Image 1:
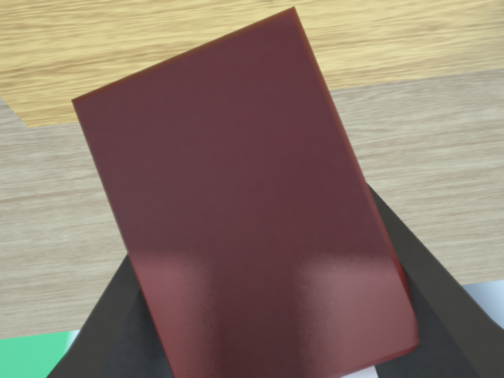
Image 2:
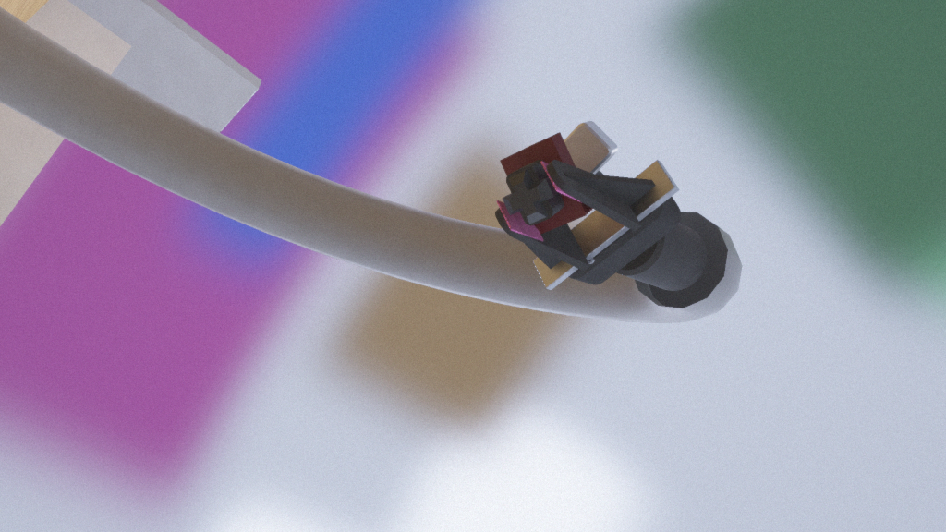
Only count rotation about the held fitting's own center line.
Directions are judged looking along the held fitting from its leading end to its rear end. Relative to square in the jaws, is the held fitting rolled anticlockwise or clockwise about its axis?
clockwise
